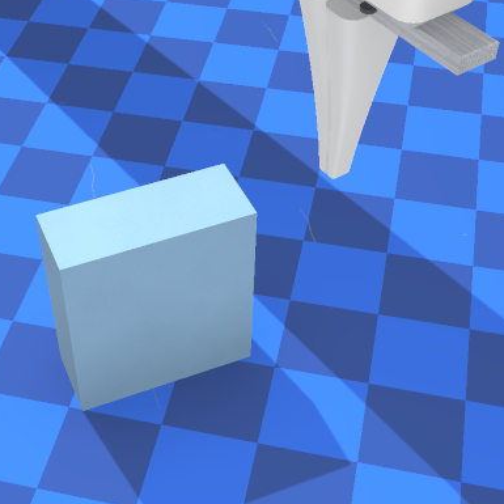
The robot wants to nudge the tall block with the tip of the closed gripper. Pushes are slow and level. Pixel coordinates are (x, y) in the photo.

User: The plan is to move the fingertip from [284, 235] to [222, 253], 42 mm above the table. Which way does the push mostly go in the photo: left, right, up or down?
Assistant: left

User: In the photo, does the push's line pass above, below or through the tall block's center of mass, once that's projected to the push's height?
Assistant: Through it

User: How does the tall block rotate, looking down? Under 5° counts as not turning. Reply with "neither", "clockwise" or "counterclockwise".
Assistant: neither
